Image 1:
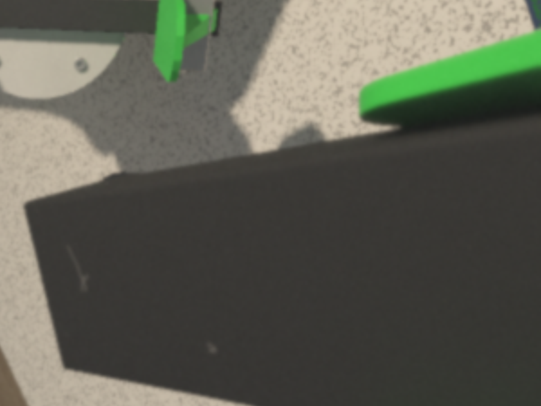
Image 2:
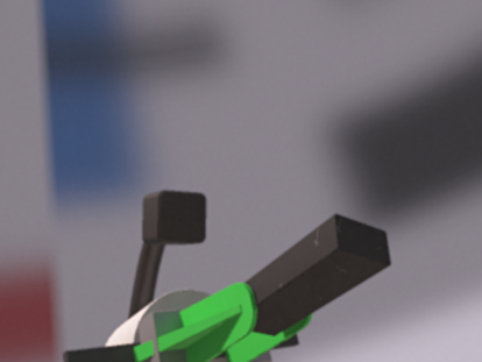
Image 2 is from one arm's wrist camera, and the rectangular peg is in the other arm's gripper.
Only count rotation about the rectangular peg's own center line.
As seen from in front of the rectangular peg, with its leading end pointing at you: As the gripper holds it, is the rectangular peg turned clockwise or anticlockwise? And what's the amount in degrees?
Clockwise, 16 deg
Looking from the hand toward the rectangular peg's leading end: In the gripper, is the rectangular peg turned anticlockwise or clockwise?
Anticlockwise
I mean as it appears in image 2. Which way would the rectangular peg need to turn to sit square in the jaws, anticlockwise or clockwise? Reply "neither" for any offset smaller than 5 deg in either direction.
Anticlockwise
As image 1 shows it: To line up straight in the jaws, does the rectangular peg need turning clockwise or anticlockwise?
Clockwise
